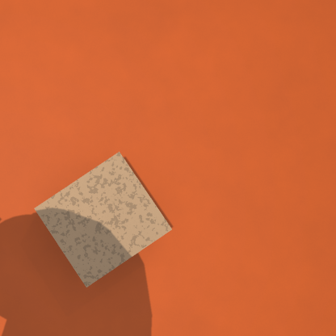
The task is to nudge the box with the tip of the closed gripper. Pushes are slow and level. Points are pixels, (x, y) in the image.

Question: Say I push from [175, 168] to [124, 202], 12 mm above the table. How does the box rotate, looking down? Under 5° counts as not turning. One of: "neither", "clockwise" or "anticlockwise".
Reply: neither
